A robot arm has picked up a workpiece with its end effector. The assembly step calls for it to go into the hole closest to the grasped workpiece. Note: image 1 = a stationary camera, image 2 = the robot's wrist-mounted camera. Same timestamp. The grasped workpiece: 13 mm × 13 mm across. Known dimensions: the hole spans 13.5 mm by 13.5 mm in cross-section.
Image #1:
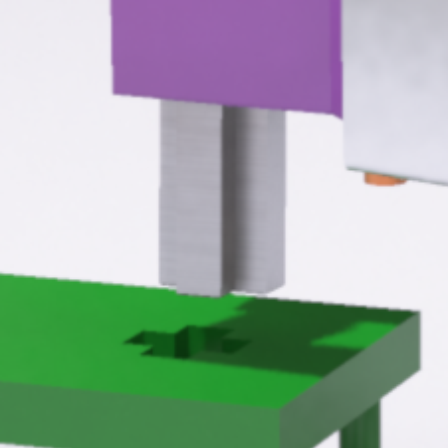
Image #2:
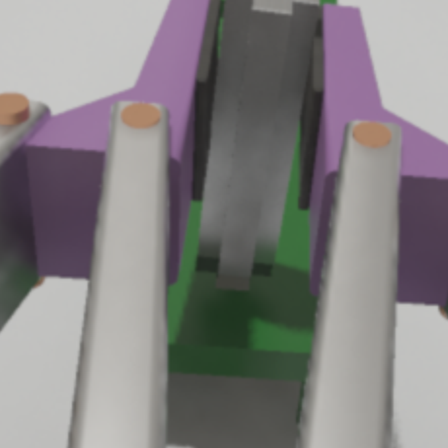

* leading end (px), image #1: (222, 285)
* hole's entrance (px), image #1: (187, 341)
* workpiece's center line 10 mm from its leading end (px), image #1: (222, 197)
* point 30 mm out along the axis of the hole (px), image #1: (183, 79)
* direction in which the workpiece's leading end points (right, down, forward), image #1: [-0.02, 0.99, 0.14]
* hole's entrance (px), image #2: (234, 262)
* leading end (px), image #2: (236, 250)
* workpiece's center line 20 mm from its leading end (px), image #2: (249, 157)
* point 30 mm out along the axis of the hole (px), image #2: (244, 125)
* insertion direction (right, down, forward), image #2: [-0.09, 0.80, 0.60]
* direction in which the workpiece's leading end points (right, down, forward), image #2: [-0.14, 0.79, 0.60]
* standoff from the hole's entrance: 6.8 mm
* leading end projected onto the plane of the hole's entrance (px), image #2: (234, 279)
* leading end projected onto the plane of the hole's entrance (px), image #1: (222, 344)

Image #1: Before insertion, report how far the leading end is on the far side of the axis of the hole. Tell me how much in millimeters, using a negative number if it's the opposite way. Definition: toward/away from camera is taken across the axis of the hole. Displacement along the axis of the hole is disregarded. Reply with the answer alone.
-1.5

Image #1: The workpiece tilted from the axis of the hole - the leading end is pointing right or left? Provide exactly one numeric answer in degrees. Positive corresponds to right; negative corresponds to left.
-1

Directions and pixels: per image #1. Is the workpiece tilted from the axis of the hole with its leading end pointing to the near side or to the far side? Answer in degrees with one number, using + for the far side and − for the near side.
-3

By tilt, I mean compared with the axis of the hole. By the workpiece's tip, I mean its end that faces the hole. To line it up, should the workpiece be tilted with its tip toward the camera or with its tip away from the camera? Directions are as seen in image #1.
Tilt it 3° with its tip away from the camera.

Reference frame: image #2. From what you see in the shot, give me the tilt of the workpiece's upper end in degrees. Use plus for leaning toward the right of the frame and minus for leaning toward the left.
3°

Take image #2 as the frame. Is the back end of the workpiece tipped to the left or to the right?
right
